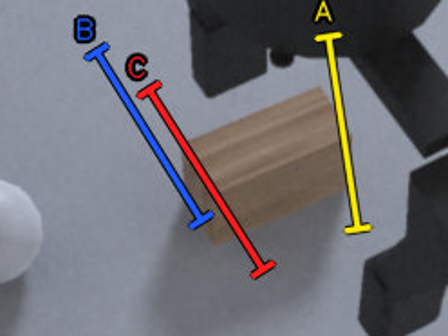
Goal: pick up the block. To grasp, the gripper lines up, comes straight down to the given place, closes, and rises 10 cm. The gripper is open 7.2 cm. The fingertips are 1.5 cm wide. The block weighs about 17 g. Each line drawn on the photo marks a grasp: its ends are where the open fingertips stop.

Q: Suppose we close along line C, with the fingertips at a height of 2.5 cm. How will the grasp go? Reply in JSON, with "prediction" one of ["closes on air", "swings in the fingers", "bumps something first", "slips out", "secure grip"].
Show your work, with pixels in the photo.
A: Open fingertips: [149, 89] and [262, 269]
Way in: clear.
The fingers overlap it by 0.4 cm from their tips.
Width at the pads: 2.0 cm
Once gripped, the pads press on it head-on.
Weight: about 17 g
Center of mass: [266, 166], 2.0 cm horizontally from the middle of where it's gripped
The pads can hold that.
Answer: {"prediction": "secure grip"}
